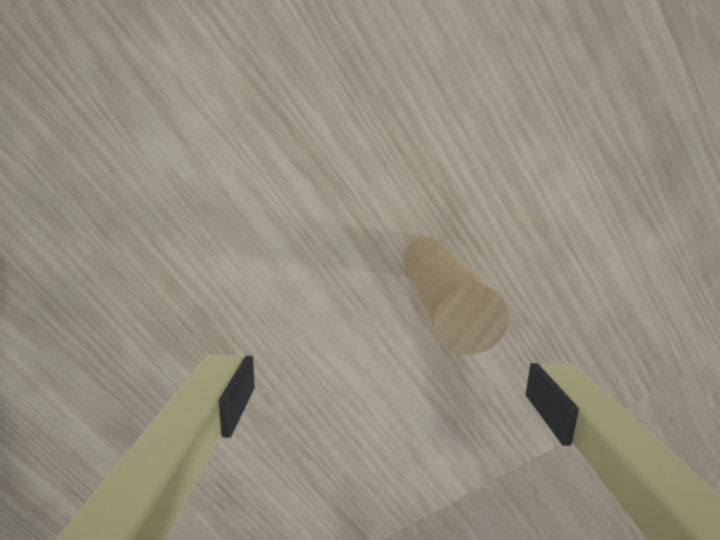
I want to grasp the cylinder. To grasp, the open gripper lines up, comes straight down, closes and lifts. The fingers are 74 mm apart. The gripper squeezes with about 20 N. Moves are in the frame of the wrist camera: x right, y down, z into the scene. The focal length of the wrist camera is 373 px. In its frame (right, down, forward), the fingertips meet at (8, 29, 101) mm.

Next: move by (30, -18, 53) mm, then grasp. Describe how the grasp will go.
It's held firmly, and lifts cleanly.
